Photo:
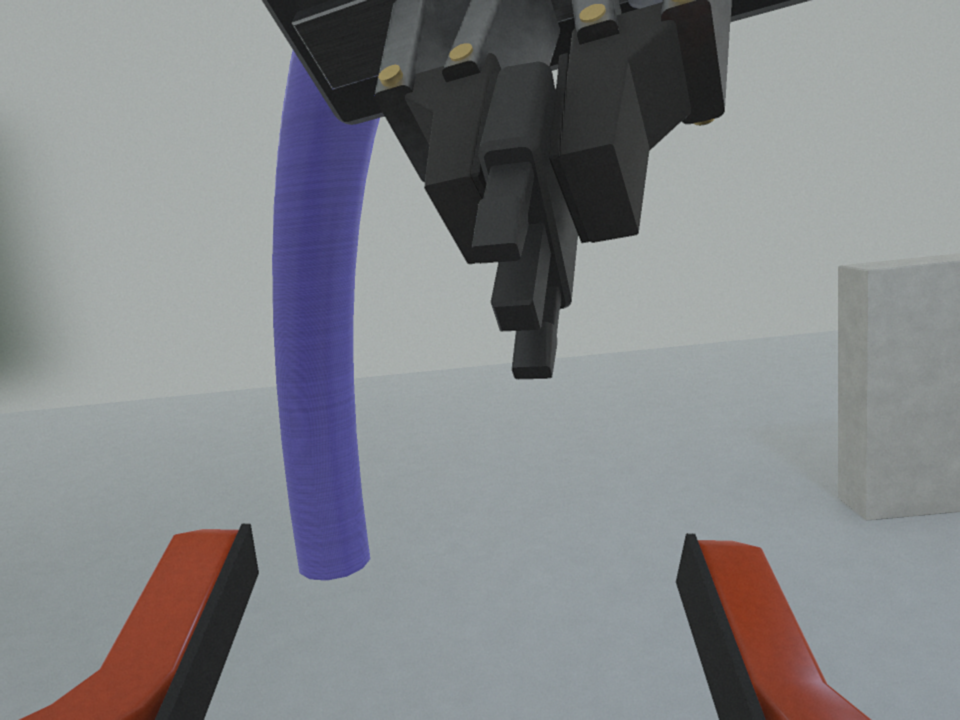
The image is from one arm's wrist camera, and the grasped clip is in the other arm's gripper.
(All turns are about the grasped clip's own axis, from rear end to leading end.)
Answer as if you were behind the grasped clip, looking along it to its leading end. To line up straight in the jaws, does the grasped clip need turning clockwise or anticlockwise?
Clockwise
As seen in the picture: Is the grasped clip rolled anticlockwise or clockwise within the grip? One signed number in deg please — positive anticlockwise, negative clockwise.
-7
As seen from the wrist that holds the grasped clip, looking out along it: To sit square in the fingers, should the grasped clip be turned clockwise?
Yes
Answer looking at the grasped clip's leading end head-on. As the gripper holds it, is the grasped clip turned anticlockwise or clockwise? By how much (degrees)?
Clockwise, 7°
